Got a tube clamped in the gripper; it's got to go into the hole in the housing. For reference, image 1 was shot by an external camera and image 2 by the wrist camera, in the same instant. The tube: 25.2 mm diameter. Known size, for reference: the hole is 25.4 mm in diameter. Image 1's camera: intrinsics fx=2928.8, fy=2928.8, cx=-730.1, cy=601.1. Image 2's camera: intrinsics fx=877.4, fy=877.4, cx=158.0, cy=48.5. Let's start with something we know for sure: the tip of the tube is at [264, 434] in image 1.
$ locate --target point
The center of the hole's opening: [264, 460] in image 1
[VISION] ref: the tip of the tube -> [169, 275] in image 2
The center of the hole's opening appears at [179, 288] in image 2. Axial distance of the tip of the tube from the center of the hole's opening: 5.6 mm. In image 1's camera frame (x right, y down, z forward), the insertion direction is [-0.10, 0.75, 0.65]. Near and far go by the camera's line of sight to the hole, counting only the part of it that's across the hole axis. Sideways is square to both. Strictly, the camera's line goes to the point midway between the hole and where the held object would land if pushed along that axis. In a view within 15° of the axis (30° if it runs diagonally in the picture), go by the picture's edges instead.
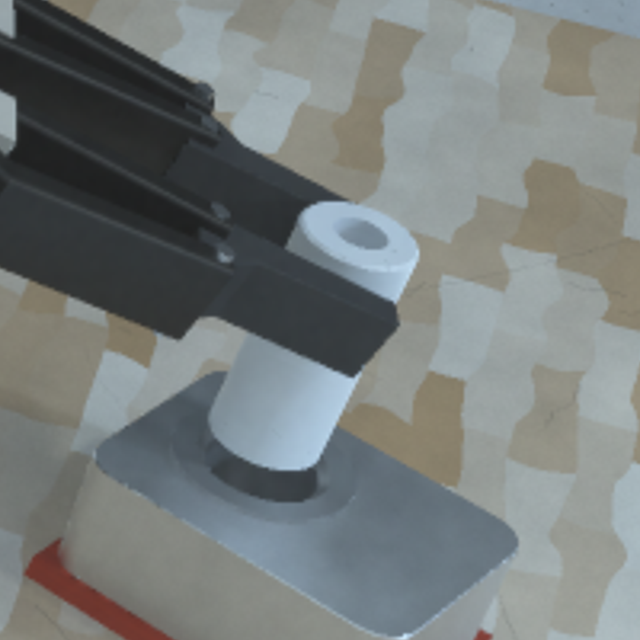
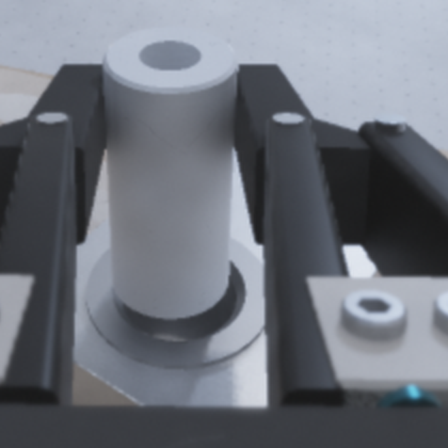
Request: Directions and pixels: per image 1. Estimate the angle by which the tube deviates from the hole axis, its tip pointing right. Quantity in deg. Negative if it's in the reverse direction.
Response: -3
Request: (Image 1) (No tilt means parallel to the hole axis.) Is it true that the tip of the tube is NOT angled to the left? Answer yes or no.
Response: no
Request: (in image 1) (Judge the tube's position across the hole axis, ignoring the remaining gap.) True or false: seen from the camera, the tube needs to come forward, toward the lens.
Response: True
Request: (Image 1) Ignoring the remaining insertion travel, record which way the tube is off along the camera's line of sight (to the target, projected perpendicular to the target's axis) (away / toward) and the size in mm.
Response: Away, 1.5 mm
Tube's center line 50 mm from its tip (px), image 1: [353, 248]
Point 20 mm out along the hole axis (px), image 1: [293, 388]
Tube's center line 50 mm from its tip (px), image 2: [170, 73]
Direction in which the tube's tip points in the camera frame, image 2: [0.01, 0.88, 0.47]
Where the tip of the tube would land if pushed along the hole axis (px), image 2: [169, 293]
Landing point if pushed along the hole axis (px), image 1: [256, 454]
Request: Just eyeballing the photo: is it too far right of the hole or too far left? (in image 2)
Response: It's too far left.
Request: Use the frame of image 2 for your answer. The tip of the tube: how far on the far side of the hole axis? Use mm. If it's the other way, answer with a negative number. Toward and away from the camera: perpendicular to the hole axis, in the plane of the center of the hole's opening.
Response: -1.5
